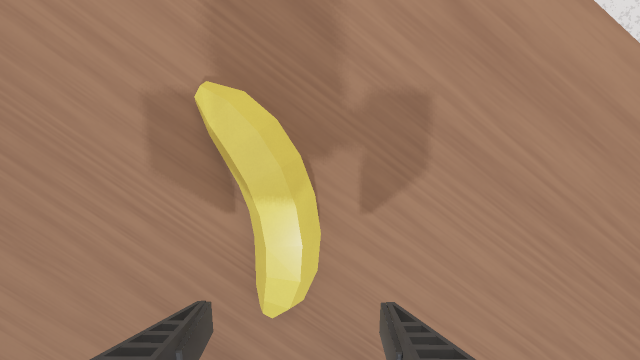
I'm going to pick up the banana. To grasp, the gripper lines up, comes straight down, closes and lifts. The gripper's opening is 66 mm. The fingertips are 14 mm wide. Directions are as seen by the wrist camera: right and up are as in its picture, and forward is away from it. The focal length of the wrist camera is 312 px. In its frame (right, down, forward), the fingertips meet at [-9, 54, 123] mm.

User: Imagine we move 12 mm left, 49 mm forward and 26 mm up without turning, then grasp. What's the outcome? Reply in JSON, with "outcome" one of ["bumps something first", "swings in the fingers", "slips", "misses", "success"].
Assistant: {"outcome": "success"}
